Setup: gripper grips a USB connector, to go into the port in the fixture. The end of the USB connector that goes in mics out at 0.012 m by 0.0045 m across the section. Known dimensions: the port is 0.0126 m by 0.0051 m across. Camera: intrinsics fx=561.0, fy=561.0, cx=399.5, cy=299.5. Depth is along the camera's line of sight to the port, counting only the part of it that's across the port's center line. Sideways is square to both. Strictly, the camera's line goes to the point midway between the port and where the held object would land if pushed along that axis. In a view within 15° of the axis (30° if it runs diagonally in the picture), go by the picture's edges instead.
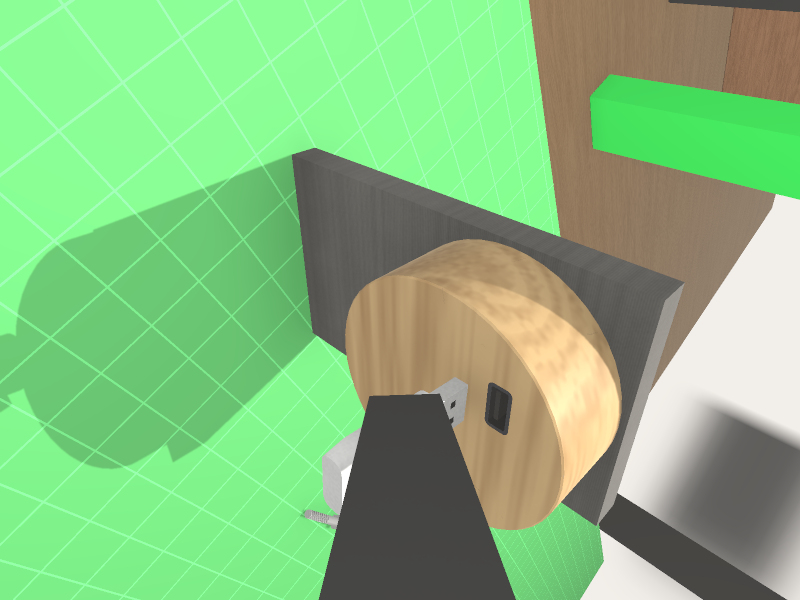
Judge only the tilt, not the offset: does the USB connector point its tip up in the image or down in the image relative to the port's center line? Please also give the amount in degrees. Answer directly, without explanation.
down, 3°

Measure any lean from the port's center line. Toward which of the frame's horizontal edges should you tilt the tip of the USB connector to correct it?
Toward the top edge

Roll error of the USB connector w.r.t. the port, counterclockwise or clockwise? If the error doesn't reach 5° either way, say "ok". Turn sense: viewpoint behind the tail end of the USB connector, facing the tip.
ok

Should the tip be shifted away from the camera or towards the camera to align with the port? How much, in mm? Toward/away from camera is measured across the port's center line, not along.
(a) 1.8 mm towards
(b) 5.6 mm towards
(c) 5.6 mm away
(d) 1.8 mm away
b

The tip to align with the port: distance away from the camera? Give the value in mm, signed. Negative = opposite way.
-5.6

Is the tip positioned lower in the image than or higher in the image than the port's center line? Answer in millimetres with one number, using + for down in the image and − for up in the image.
-8.0

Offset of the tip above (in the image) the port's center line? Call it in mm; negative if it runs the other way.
8.0

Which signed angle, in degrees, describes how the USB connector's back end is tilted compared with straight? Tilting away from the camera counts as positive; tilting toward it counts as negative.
-4°
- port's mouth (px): (498, 409)
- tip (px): (459, 398)
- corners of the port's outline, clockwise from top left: (491, 385), (508, 395), (504, 432), (487, 421)
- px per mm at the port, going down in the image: 4.1
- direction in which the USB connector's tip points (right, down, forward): [0.70, -0.32, 0.63]
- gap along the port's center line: 3.2 mm
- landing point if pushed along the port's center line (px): (467, 392)
